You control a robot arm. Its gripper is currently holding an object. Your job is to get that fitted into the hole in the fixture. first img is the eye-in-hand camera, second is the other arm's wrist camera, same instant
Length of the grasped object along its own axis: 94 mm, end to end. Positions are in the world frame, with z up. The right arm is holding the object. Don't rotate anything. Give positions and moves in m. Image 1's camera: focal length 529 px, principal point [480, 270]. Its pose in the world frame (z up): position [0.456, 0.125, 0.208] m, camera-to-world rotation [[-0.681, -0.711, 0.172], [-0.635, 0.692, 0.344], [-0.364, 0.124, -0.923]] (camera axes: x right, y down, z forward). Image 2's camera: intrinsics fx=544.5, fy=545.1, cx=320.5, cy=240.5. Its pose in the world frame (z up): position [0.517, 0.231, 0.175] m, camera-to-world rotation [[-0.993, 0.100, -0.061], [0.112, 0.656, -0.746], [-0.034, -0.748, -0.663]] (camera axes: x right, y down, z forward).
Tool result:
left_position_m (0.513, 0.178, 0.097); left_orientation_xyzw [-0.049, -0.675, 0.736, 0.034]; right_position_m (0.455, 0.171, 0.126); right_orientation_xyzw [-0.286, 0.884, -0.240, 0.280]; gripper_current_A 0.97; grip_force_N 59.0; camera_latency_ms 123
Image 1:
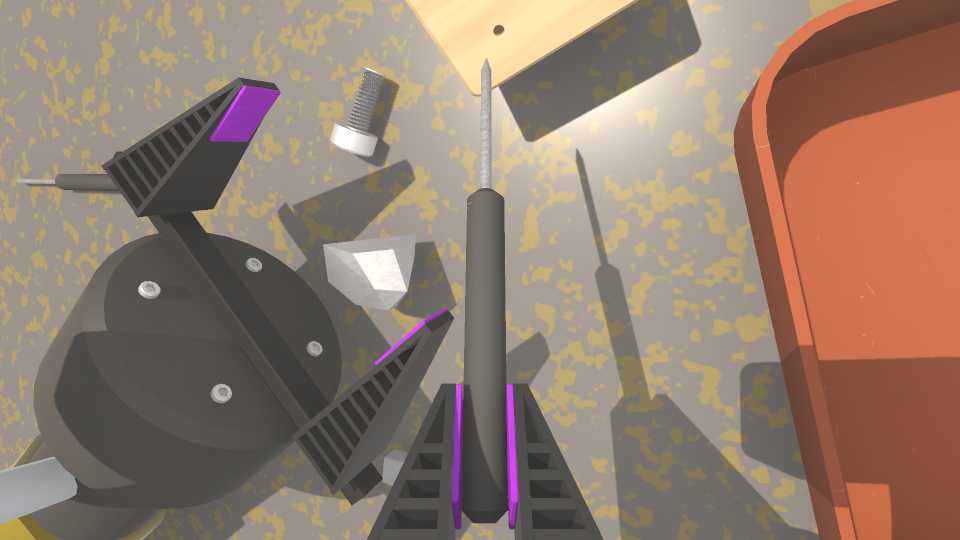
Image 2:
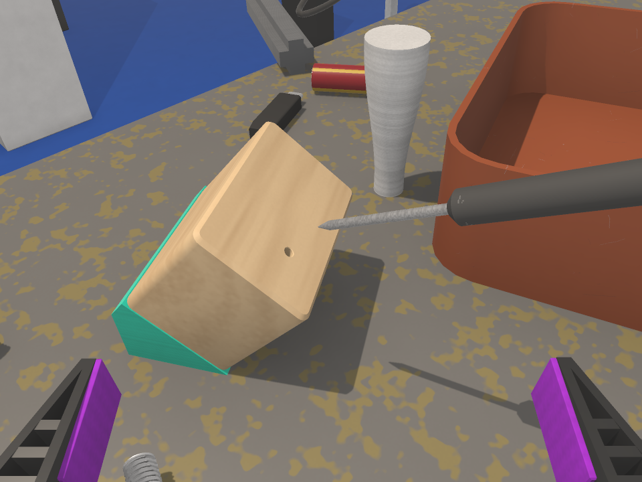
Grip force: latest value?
59.0 N
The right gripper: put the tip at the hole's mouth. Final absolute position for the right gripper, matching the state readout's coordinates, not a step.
(0.463, 0.165, 0.113)
